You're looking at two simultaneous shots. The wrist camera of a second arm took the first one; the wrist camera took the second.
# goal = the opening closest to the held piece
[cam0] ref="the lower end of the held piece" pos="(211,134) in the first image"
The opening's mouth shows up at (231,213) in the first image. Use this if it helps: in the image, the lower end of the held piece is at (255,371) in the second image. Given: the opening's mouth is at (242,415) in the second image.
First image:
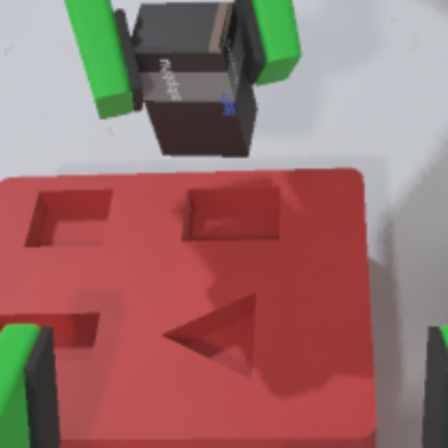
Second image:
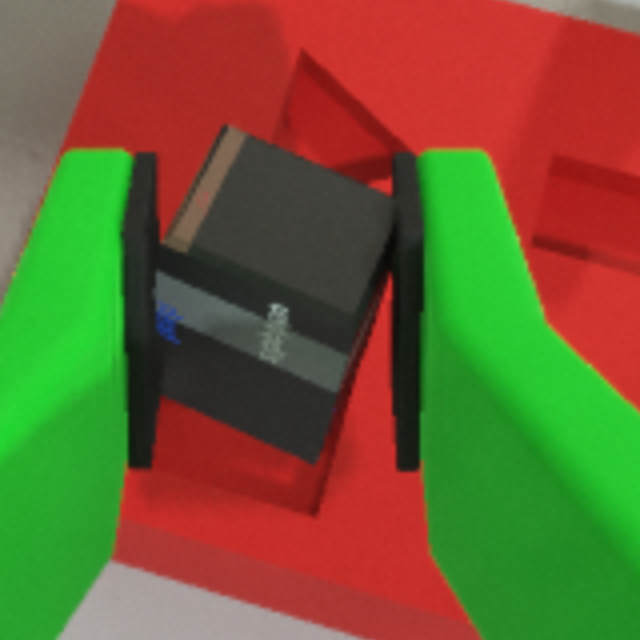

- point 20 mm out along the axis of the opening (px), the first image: (223,146)
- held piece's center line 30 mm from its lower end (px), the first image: (181,30)
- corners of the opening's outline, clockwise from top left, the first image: (187,189), (280,186), (279,239), (180,241)
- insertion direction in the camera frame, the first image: [0.08, 0.72, 0.69]
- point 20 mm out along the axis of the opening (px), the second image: (237,360)
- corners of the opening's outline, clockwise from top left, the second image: (172,318), (357,371), (316,518), (125,460)
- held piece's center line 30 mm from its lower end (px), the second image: (287,227)
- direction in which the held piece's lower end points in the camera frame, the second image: [-0.10, 0.61, 0.79]
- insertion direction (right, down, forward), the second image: [0.01, 0.51, 0.86]
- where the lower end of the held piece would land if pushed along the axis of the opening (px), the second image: (260,432)
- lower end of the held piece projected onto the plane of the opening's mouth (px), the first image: (221,210)

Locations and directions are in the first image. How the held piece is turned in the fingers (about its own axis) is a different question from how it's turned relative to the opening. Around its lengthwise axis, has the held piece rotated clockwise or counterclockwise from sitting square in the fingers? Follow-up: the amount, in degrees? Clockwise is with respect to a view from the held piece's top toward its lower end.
clockwise, 23°

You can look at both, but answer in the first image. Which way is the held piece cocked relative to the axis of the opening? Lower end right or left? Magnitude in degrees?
right, 5°

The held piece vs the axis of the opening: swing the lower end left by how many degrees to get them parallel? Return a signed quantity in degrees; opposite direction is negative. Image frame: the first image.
5

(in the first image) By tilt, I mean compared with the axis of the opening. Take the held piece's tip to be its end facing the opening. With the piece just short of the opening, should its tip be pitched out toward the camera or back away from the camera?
Out toward the camera

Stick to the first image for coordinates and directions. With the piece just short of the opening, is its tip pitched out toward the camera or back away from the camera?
Back away from the camera

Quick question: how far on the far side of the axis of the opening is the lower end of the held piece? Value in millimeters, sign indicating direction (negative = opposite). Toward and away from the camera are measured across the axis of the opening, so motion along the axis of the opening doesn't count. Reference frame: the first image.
1.5

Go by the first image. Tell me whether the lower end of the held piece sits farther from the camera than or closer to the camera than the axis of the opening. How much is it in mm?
farther, 1.5 mm

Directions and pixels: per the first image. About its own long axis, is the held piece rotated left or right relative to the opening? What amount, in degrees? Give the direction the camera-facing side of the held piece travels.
left, 7°

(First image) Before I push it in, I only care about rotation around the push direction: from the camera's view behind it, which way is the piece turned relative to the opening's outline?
Clockwise

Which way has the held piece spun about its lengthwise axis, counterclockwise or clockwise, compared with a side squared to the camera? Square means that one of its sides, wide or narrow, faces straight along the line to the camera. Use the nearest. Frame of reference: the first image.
clockwise
